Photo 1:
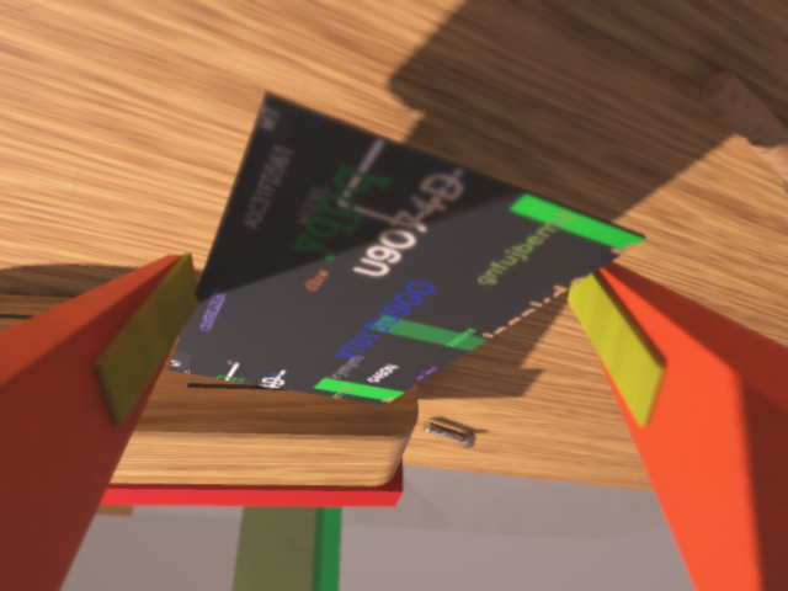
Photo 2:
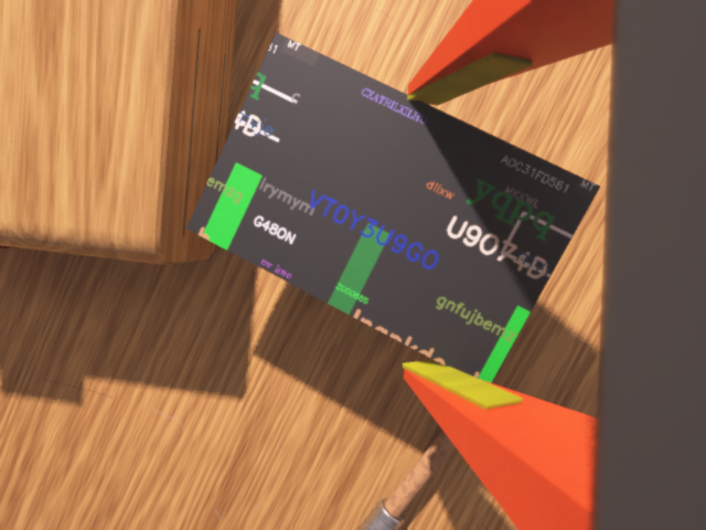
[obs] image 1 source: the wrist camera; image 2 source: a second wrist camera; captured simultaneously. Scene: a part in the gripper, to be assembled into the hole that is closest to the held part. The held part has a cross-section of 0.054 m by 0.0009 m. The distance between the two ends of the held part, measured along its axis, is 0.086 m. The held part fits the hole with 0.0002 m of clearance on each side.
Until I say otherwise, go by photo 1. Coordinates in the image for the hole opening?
(290, 388)

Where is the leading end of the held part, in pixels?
(284, 387)

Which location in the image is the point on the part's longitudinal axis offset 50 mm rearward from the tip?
(366, 302)

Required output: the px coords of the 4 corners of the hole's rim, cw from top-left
(191, 382), (387, 388), (387, 393), (190, 387)

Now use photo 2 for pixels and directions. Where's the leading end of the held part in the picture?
(230, 132)

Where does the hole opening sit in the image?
(191, 133)

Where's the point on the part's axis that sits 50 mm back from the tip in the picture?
(406, 221)

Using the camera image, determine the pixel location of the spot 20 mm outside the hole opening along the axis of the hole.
(264, 141)

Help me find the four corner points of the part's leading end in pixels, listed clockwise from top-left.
(273, 37), (274, 38), (189, 223), (187, 223)

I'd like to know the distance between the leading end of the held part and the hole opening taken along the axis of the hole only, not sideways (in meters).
0.0125 m

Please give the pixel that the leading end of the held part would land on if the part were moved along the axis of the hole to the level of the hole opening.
(183, 128)

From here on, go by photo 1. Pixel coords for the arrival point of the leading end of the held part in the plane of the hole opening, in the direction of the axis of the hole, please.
(287, 405)

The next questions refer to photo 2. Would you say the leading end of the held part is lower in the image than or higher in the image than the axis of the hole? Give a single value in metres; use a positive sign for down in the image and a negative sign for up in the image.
-0.0012

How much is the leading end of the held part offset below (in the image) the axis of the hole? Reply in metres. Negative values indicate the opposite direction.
-0.0012

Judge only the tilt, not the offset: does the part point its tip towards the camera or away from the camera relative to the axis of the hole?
away

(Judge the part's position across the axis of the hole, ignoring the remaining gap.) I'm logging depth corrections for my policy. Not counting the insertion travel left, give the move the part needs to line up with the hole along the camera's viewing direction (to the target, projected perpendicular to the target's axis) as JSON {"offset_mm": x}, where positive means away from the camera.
{"offset_mm": 4.8}

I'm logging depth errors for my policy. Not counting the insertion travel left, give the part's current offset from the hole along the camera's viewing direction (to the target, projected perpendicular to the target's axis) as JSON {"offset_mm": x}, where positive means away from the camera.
{"offset_mm": -4.8}

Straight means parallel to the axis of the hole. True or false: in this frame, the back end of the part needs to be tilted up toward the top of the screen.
True

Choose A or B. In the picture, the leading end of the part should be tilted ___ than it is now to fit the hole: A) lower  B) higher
A

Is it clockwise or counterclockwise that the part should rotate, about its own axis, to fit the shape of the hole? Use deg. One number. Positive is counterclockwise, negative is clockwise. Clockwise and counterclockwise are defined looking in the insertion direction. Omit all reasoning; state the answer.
1

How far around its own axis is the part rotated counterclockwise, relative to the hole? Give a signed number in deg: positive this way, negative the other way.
-1

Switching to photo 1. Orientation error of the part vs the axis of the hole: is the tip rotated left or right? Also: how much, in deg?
left, 19 deg

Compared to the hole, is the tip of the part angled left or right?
Left.

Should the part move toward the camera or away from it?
away

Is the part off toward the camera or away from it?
toward
